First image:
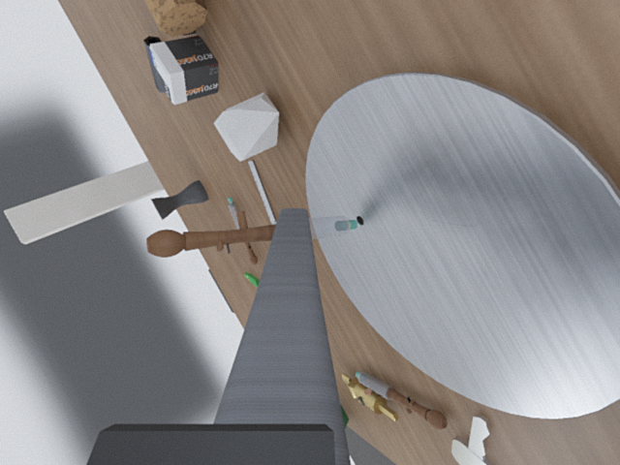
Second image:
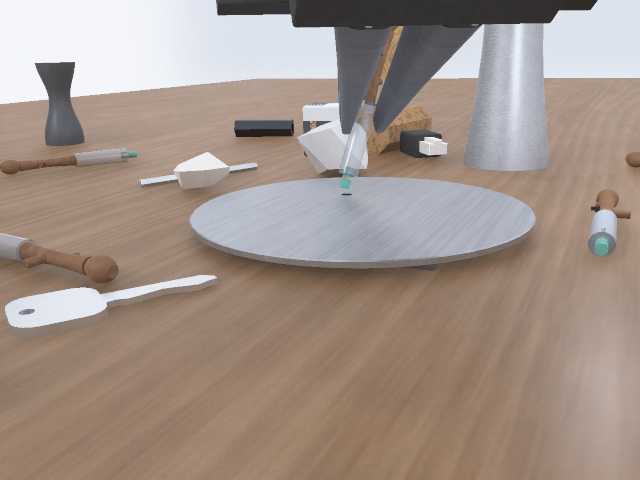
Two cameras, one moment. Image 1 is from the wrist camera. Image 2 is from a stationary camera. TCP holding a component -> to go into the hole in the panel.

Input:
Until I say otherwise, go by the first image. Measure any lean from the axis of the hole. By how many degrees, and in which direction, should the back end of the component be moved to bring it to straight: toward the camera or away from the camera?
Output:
11°, away from the camera
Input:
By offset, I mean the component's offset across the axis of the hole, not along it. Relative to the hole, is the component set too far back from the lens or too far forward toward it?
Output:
Too far back from the lens, 1.0 mm.
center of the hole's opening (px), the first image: [360, 220]
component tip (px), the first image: [354, 224]
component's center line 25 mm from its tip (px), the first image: [304, 229]
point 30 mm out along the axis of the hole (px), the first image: [304, 254]
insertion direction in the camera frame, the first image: [0.79, -0.45, 0.42]
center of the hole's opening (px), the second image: [346, 194]
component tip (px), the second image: [344, 188]
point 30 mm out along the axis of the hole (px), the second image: [345, 123]
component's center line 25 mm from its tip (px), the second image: [360, 131]
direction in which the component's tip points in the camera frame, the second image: [-0.26, 0.96, 0.04]
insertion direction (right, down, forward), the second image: [0.02, 0.96, 0.28]
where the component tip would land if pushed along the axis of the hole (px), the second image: [344, 194]
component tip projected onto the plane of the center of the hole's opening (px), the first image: [359, 221]
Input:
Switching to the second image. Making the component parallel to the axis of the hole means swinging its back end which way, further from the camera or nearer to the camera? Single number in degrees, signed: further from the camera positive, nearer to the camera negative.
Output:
-15
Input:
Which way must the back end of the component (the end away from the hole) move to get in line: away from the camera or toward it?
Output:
Toward it
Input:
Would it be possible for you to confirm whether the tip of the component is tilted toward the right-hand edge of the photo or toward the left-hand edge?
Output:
It is tilted toward the left-hand edge.
